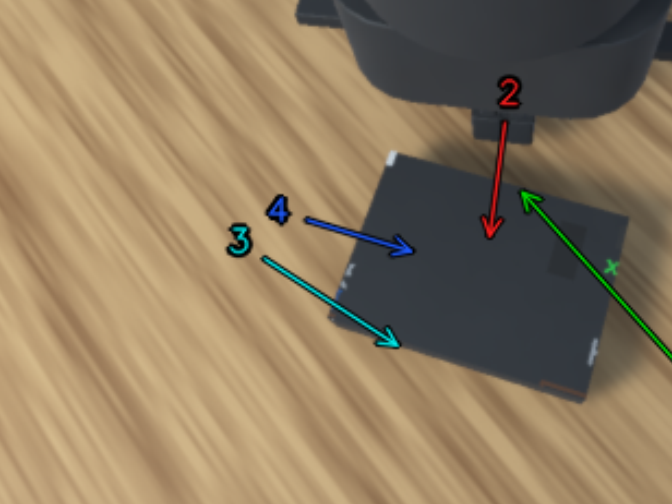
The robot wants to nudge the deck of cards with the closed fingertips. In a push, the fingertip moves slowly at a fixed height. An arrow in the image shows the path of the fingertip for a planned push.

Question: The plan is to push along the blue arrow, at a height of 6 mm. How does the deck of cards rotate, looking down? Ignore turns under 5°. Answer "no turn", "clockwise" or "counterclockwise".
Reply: no turn
